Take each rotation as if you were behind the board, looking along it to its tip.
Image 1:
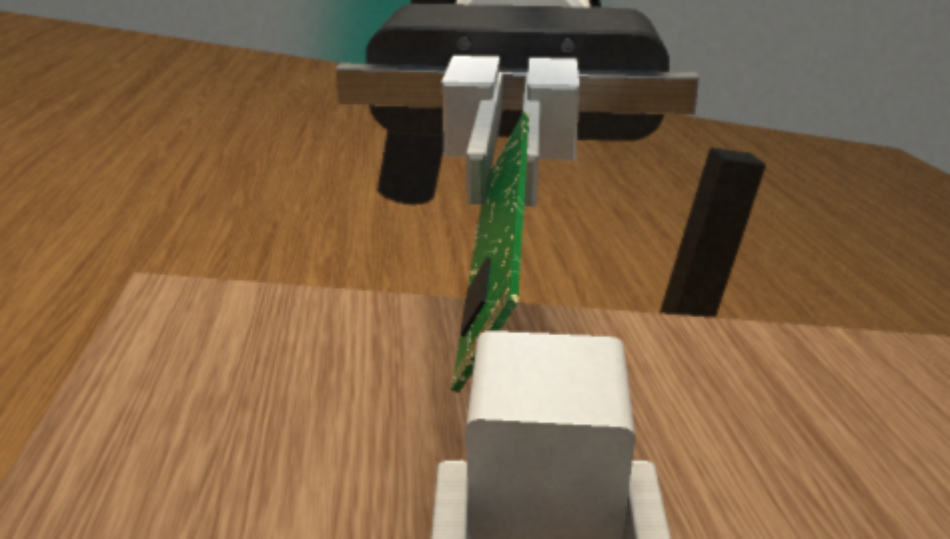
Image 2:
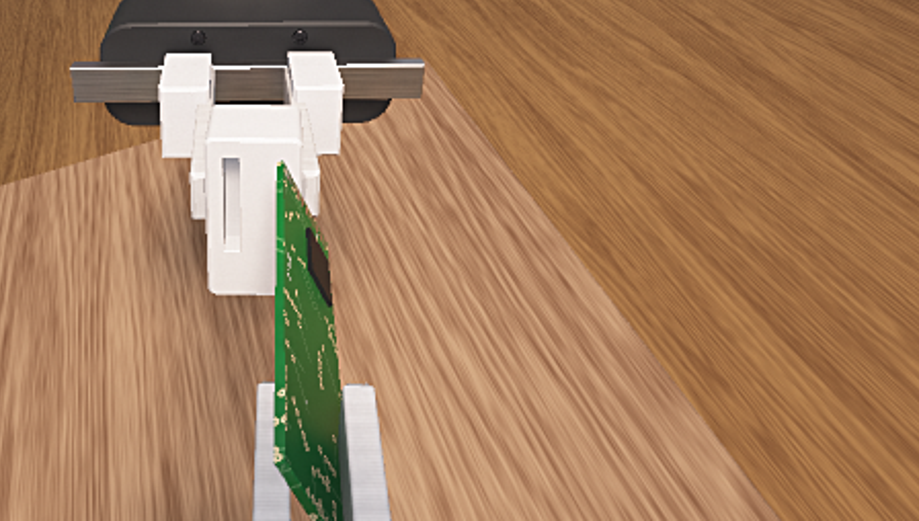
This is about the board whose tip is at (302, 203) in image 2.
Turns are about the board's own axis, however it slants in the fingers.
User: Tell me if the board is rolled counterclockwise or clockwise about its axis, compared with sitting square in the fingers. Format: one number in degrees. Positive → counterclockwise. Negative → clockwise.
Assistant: 25.4
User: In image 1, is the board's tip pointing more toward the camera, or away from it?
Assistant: toward
